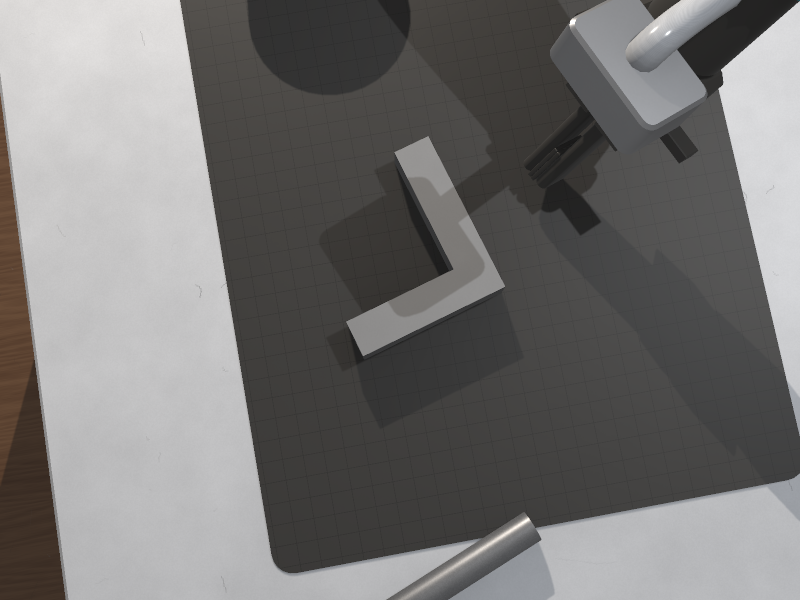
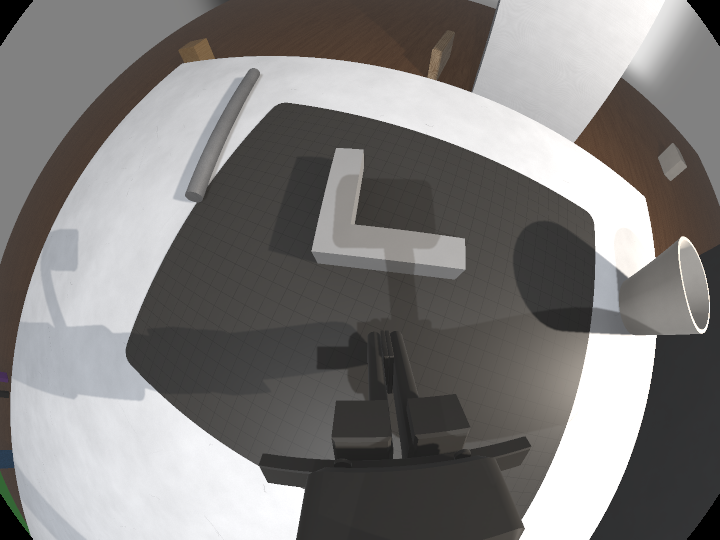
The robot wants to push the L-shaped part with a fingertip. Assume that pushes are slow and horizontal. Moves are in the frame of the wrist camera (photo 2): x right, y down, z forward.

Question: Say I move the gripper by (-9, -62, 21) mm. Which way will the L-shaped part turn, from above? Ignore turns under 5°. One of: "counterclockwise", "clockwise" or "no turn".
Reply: no turn

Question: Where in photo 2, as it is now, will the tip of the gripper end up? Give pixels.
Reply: (366, 238)
